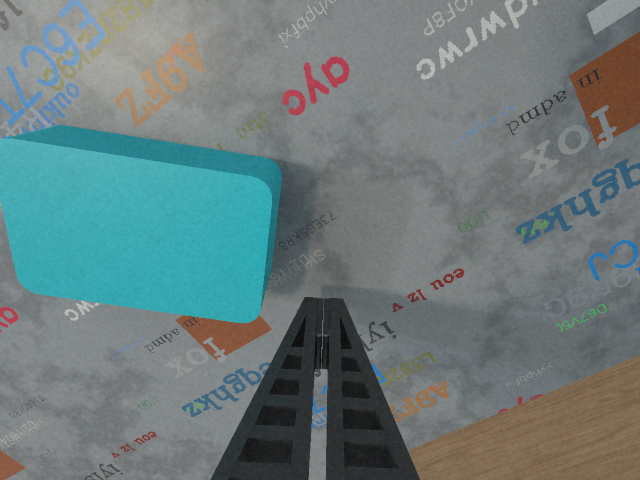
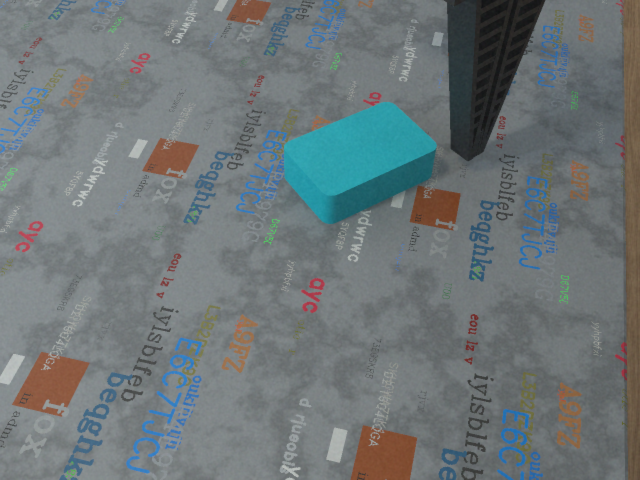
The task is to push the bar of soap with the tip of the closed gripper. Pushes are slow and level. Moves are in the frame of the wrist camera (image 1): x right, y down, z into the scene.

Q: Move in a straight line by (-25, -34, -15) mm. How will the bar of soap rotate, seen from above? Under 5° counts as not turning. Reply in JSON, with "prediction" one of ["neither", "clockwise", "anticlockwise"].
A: {"prediction": "anticlockwise"}
